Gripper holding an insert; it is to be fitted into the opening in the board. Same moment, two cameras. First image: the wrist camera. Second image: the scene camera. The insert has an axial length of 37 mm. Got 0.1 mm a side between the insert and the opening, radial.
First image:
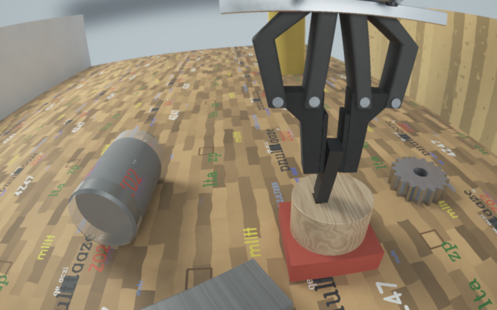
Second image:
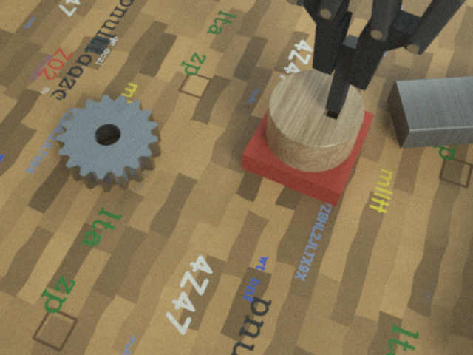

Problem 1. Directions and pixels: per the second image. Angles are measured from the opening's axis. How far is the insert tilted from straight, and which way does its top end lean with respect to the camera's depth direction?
13.8 degrees, top end away from the camera
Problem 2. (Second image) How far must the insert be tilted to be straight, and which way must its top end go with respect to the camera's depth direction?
13.8 degrees, top end toward the camera
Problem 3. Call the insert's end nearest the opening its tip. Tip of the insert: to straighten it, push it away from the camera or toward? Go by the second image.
Away
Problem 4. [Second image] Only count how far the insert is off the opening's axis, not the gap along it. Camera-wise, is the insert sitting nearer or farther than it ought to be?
farther
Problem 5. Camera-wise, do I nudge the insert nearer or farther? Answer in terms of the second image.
nearer
